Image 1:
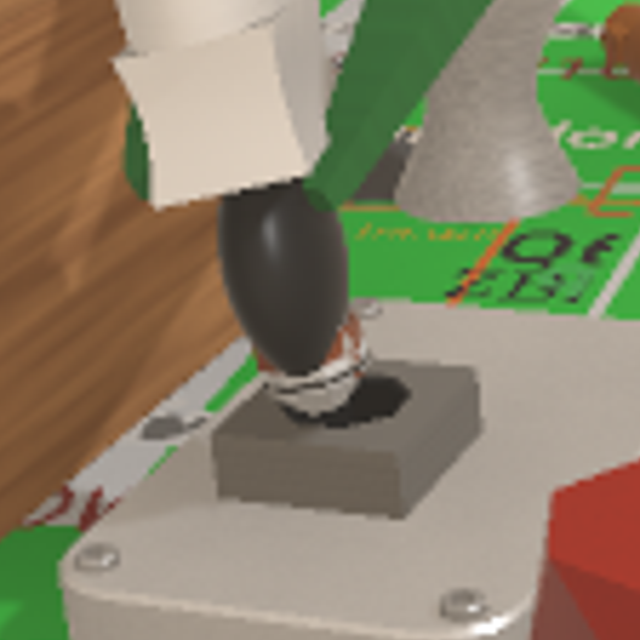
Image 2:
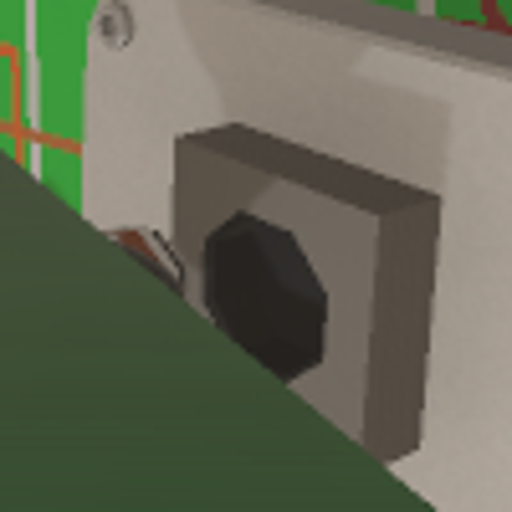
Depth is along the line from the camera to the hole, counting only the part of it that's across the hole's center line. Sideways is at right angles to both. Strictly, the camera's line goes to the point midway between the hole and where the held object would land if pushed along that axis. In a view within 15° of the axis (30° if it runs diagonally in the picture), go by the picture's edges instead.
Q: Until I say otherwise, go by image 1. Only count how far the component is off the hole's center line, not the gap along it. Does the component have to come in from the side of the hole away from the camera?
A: No

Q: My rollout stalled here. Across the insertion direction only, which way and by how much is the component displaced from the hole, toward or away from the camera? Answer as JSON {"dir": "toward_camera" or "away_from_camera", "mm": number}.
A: {"dir": "toward_camera", "mm": 7.4}

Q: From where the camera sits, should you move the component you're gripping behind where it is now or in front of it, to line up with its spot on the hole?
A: Behind

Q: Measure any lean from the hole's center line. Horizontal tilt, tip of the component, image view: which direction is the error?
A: Right

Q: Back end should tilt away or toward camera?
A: toward

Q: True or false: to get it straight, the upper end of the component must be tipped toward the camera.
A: True

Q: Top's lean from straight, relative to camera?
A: 6° away from the camera.

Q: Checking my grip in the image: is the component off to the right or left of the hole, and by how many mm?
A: Left, 2.1 mm

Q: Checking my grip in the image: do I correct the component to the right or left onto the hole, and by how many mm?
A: Right, 2.1 mm
